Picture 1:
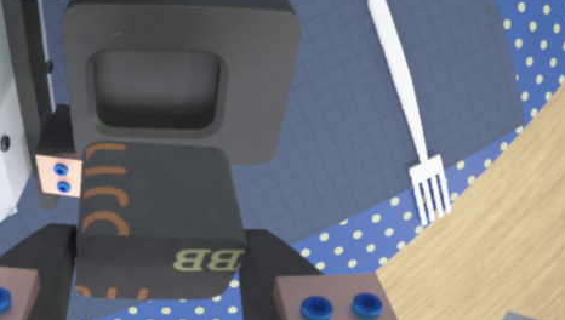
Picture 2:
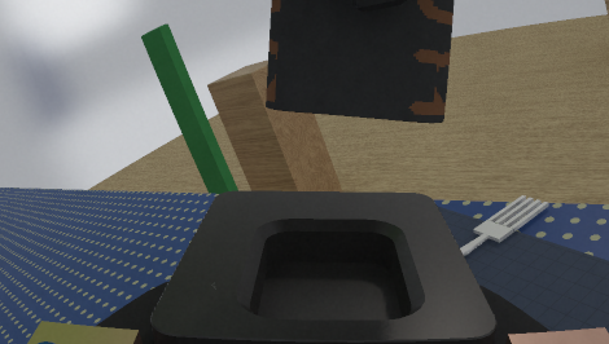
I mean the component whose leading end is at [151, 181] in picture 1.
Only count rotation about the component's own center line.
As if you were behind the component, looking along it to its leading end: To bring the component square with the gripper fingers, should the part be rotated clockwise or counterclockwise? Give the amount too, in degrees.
counterclockwise, 7°
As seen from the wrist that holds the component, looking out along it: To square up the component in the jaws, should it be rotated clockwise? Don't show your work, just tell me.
no
